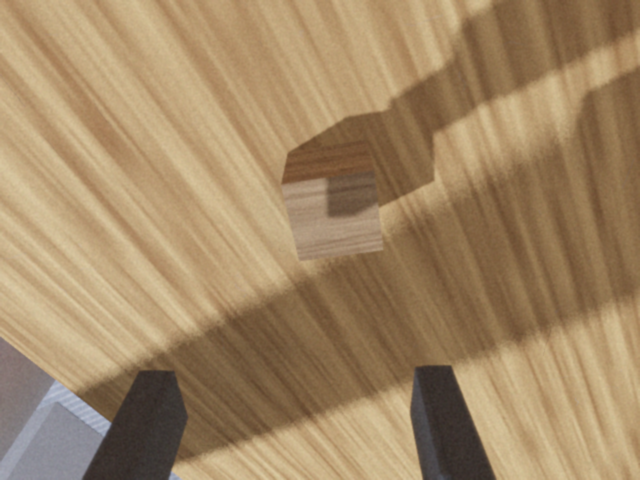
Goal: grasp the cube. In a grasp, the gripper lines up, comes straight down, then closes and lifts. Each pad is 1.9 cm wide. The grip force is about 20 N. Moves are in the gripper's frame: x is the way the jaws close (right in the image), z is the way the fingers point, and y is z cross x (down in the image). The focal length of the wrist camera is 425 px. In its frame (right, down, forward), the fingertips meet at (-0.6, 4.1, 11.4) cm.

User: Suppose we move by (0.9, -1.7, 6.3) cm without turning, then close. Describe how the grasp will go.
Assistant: The fingers miss it, and close on air.
